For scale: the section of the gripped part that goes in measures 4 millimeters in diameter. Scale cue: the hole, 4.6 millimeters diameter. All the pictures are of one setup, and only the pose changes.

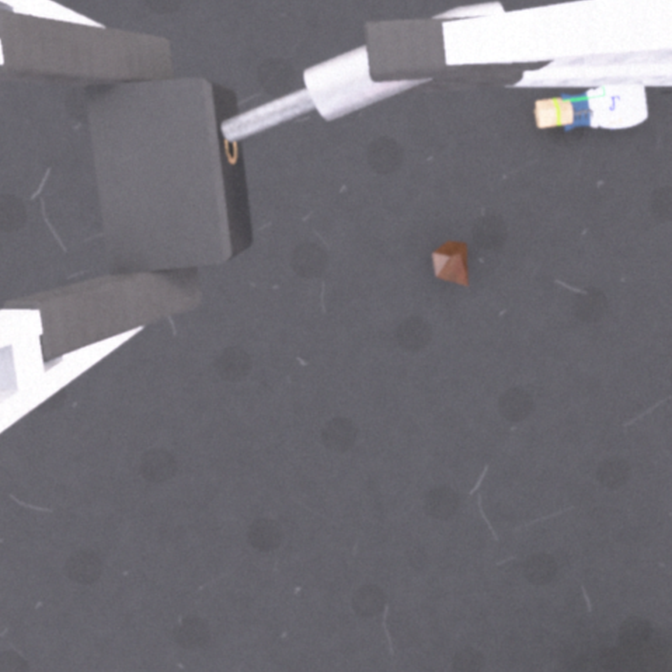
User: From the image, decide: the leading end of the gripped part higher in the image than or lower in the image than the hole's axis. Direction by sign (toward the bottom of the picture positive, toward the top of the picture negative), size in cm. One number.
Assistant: -0.24
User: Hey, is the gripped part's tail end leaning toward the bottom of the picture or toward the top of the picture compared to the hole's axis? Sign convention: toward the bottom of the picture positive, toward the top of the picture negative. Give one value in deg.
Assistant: -17
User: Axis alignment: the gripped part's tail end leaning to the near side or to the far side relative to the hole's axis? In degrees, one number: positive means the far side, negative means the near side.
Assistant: -9
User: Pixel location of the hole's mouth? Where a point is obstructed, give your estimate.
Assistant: (230, 146)

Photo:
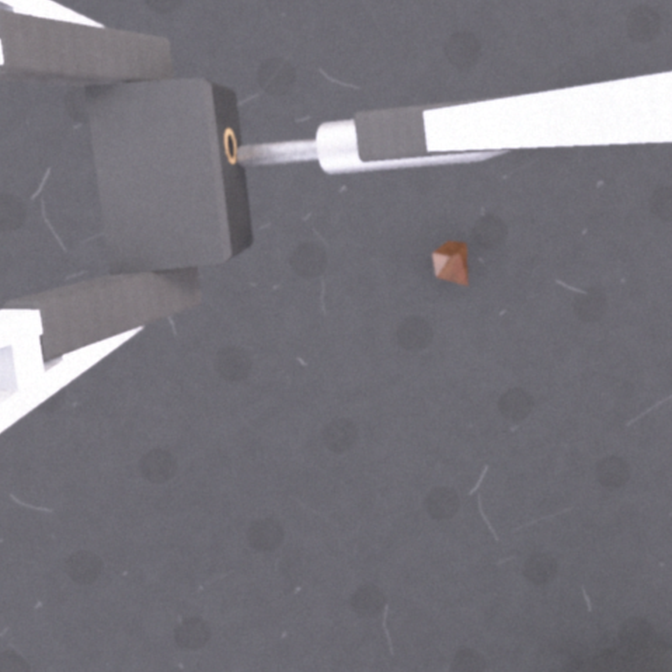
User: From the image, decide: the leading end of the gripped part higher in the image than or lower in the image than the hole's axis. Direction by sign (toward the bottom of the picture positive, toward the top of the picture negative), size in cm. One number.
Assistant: 0.22
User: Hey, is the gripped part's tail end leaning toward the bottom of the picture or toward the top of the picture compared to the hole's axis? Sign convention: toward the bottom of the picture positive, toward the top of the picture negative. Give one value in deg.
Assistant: -1
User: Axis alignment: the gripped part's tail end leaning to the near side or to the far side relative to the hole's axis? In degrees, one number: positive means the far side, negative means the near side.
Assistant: -17
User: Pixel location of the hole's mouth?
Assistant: (230, 146)

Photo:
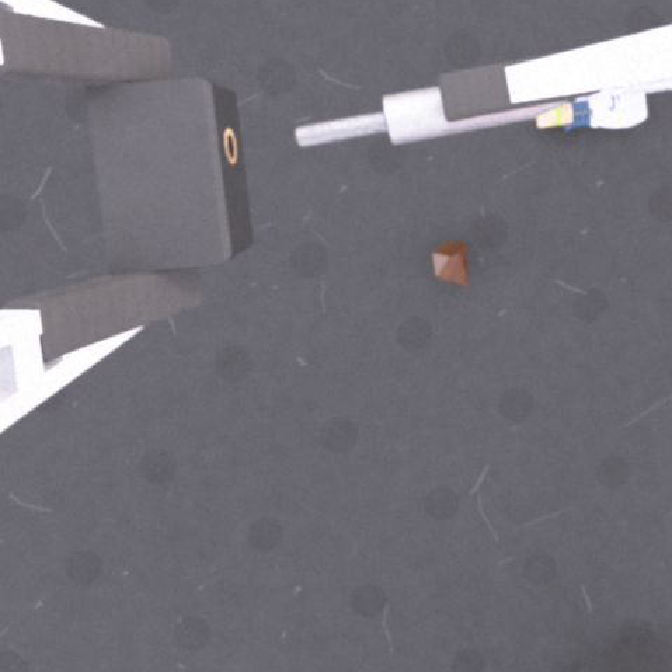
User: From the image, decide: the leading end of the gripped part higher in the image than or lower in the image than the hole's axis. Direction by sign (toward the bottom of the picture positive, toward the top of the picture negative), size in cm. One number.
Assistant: -0.05
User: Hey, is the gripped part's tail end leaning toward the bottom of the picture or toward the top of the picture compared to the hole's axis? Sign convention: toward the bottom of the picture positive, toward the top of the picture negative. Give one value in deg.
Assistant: -6
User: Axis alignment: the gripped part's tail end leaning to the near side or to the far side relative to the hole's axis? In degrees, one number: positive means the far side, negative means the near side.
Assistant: -4
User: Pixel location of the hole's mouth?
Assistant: (230, 146)

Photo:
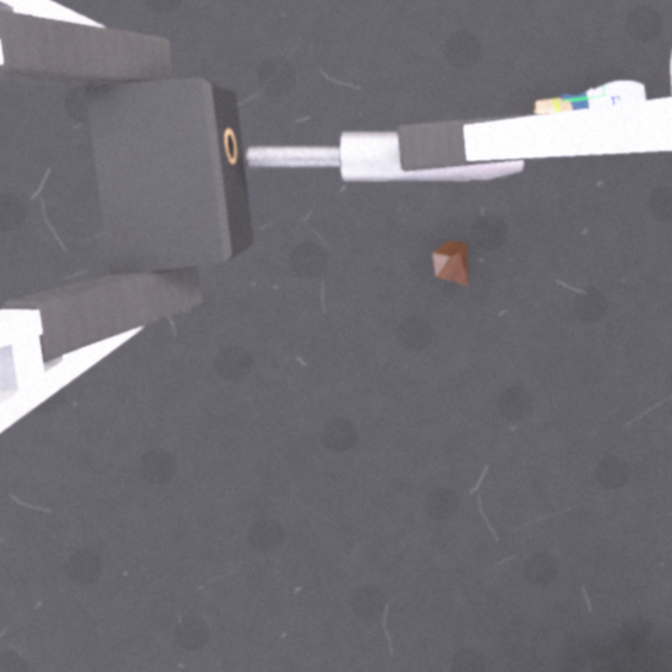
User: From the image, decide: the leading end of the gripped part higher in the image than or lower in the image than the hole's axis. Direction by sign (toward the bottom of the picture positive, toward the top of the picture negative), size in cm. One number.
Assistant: 0.23
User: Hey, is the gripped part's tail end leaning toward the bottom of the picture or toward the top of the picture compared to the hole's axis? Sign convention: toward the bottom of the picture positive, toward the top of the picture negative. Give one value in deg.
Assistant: 5
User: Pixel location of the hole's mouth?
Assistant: (230, 146)

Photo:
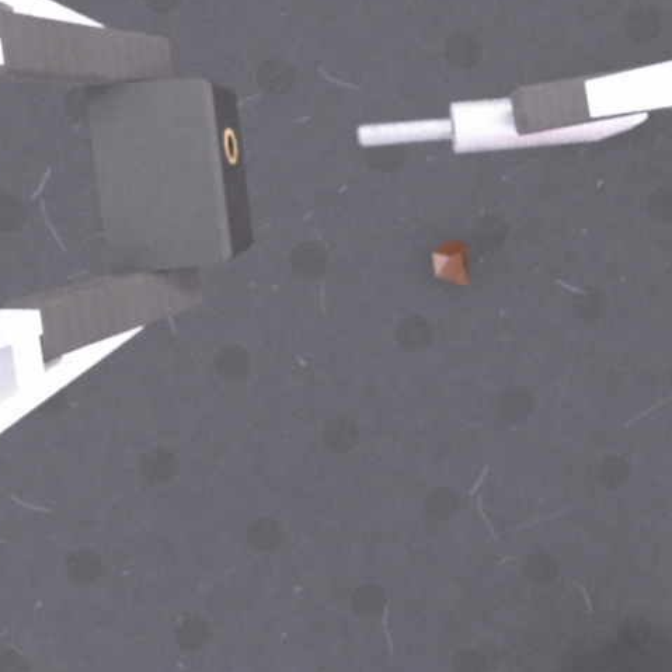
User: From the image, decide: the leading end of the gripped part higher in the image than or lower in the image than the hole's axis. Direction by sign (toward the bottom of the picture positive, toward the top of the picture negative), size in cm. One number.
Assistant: 0.02
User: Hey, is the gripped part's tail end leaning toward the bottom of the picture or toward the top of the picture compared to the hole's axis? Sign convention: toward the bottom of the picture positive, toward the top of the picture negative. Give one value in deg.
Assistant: 0
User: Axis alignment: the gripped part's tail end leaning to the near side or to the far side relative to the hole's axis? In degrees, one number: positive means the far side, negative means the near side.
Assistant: 0
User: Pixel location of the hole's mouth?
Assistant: (230, 146)

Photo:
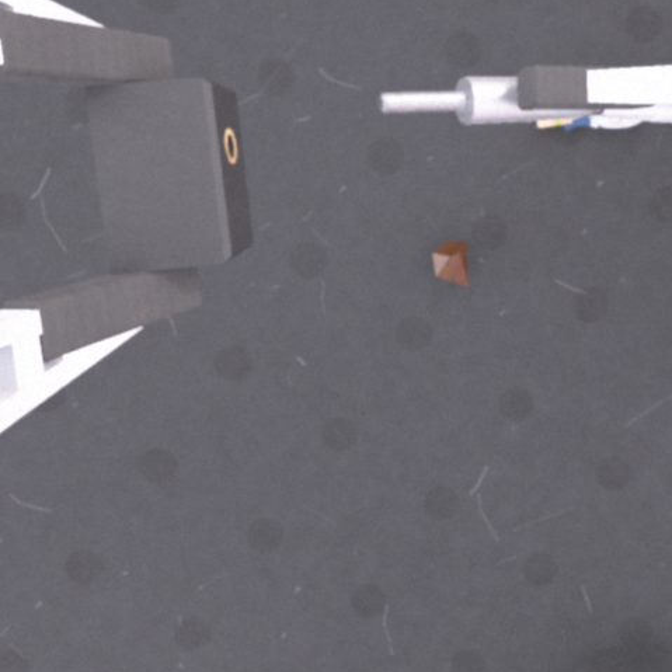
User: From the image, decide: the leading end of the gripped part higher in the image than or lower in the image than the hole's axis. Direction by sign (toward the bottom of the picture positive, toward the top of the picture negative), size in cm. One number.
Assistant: -0.58
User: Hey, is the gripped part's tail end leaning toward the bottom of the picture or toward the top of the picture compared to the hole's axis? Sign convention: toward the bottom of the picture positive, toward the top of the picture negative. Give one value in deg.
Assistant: 2
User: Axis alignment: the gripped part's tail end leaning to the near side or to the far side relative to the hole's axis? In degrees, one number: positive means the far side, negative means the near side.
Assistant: 19
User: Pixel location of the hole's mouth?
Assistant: (230, 146)

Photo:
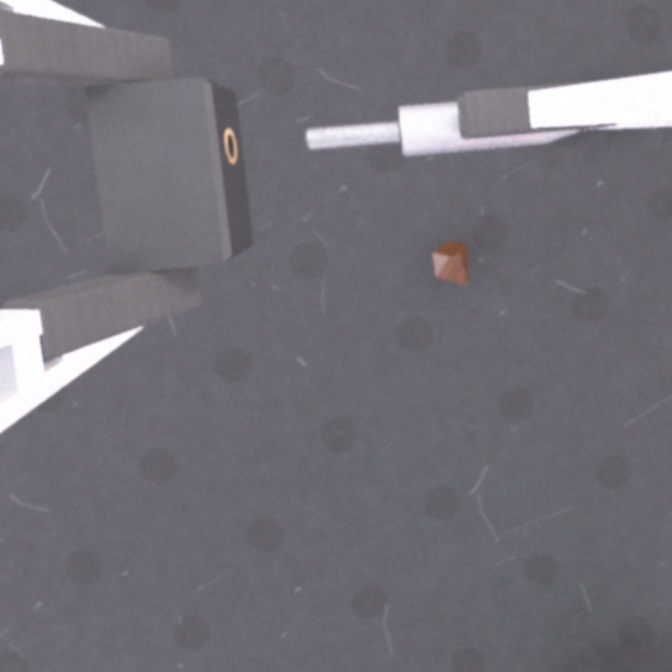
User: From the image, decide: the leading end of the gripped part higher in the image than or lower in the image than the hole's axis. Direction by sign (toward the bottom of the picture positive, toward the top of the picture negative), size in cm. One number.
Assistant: 0.00
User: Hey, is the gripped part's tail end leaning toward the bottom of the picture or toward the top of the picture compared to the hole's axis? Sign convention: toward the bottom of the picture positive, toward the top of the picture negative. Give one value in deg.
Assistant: 0
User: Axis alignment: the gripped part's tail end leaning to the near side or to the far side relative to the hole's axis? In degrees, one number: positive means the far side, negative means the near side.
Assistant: 0
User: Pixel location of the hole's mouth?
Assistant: (230, 146)

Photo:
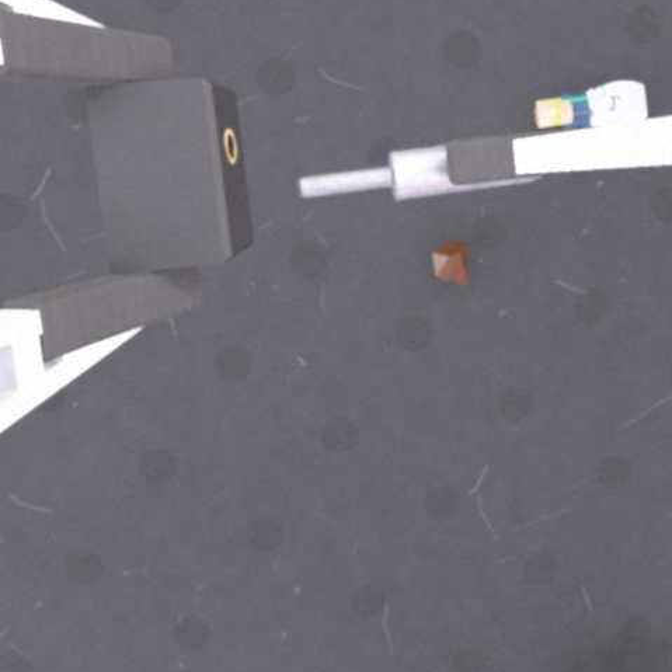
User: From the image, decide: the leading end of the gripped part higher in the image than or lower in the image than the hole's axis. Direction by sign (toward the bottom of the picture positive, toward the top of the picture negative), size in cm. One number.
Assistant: 0.90
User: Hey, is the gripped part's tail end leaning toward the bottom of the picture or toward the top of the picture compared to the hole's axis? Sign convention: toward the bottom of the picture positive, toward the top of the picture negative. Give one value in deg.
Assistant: -1
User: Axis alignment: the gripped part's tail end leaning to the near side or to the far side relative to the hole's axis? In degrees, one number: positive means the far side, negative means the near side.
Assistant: 7
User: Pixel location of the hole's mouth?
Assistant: (230, 146)
